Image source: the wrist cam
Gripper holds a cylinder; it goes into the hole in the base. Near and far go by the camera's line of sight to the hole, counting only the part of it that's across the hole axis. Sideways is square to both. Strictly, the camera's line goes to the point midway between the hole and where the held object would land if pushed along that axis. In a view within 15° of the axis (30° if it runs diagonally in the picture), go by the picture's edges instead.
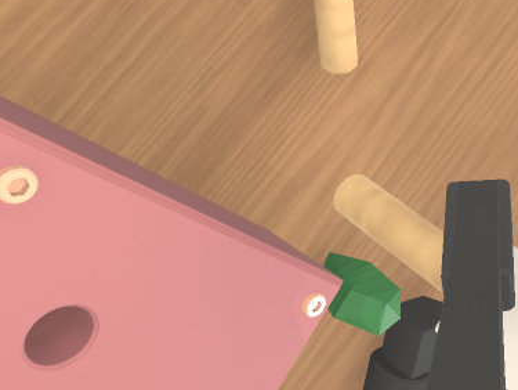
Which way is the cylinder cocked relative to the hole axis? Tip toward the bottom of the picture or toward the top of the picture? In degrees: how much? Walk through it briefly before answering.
Tip at (347, 190)
10 mm back along its center line: (392, 224)
If it were straight, that would be at (394, 217)
The difference has a component of 5.8 px toward the bottom of the picture
At about 7.07 px/mm, that's 5.8 / 7.07 = 0.8 mm
Its tail end leans asin(0.8 / 10) = 5° that way, so its tip points toward the top of the picture
=> 5 deg up
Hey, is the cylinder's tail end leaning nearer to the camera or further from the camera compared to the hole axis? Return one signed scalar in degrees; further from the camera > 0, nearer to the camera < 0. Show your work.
If it were straight, the cylinder would be seen about 49° from end-on
It's seen about 52° from end-on
Its tail end leans 52 - 49 = 3° further from the camera, so its tip points nearer to the camera
=> 3
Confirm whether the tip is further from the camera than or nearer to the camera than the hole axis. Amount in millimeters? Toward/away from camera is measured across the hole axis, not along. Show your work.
Tip at (347, 190), hole at (61, 337)
Gap along the axis ≈ 7.4 mm
Pushed straight in, it lands at (315, 172)
Its miss has a component of 83.8 px further from the camera
Scale that way ≈ 5.5 px/mm
Offset = 83.8 / 5.5 = 15.2 mm
=> 15.2 mm further
